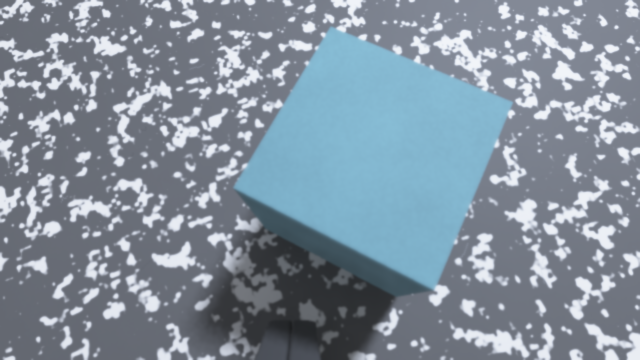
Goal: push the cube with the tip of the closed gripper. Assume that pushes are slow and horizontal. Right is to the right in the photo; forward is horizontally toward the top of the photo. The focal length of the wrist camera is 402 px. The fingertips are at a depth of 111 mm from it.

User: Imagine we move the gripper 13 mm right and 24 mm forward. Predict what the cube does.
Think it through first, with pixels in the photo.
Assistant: The push goes from (292, 327) to (337, 238).
In the photo, it goes mostly up.
The center of mass is at (367, 176). Projected to the push's height, it's at (362, 192).
The push's line passes through the center of mass.
Pushing up, through the center of mass, slides it with almost no turn.
Answer: It slides along with almost no turn.
